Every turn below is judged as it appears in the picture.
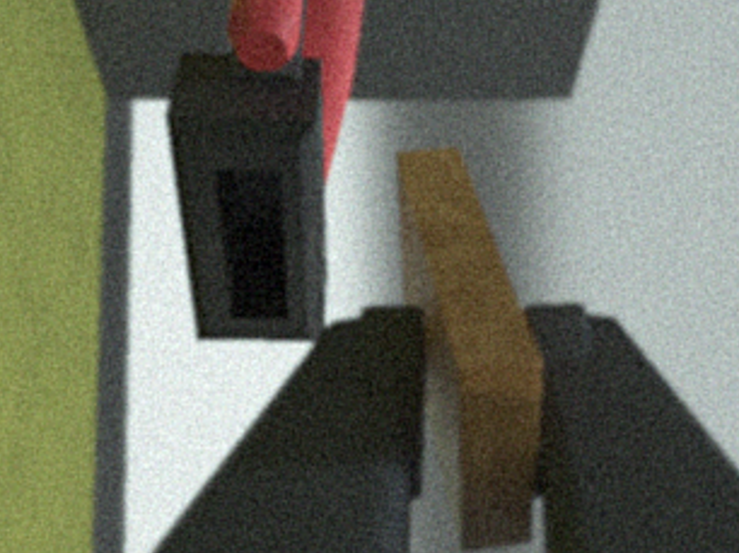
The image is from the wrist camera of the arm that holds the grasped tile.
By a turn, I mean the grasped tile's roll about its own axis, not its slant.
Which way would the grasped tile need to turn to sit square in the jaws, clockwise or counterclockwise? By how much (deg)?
Counterclockwise, 1°
